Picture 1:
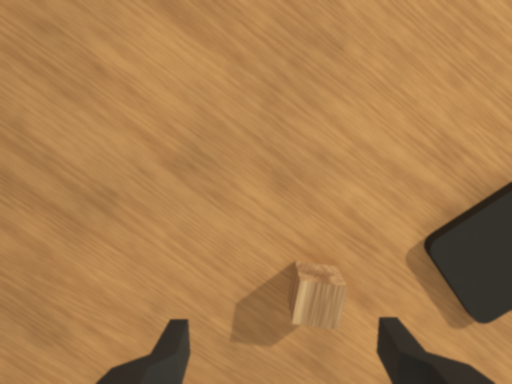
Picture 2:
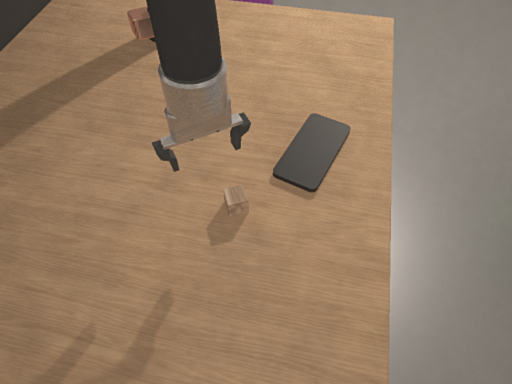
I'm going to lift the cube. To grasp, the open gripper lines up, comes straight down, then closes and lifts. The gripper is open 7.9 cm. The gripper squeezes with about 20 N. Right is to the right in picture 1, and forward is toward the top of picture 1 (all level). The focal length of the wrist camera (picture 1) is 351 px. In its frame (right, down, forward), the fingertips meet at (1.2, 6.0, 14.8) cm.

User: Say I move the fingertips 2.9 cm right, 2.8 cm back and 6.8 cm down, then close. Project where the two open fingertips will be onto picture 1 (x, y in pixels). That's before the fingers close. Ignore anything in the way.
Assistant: (257, 309) and (383, 308)

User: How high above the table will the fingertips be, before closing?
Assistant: 3.2 cm

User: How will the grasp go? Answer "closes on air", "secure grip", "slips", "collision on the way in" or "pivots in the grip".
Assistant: closes on air

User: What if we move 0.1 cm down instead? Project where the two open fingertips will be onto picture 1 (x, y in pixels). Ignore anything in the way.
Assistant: (190, 334) and (376, 333)

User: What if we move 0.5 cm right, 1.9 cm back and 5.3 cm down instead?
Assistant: (216, 308) and (352, 307)

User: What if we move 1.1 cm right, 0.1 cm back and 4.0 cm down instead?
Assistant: (224, 291) and (372, 289)
